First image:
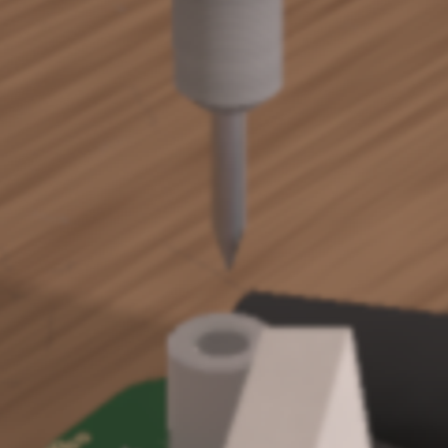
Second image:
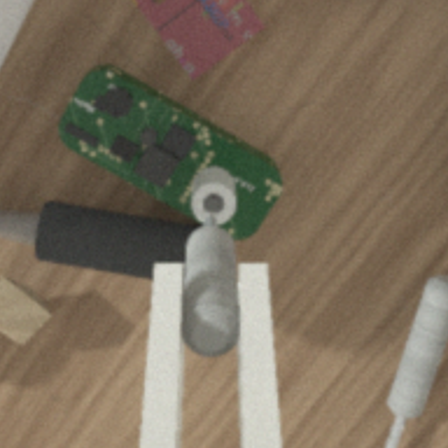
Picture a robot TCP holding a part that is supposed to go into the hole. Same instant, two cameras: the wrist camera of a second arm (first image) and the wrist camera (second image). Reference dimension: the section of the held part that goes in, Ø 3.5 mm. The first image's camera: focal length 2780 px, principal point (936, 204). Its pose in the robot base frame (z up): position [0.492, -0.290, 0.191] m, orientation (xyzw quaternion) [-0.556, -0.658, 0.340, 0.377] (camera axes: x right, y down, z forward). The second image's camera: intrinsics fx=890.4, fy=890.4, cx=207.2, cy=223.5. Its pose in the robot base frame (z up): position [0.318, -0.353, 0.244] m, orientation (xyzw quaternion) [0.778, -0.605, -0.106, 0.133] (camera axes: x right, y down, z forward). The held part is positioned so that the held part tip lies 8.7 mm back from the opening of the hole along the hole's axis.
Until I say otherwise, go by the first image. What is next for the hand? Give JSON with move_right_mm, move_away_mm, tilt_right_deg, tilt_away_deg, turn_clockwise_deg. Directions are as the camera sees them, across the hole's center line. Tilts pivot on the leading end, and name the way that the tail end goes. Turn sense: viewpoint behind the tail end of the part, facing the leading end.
{"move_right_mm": -0.7, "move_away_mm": -0.1, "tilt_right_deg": 0, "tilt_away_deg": 0, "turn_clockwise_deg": 0}
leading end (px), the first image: (228, 269)
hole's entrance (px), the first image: (222, 339)
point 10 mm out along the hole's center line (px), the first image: (221, 259)
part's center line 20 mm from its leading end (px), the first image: (228, 100)
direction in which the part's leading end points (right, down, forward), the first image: [-0.12, 0.87, 0.48]
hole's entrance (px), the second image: (213, 204)
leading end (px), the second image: (210, 215)
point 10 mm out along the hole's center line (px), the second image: (213, 217)
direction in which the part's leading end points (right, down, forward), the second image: [0.00, -0.34, 0.94]
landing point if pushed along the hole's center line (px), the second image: (210, 204)
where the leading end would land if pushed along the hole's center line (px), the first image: (229, 339)
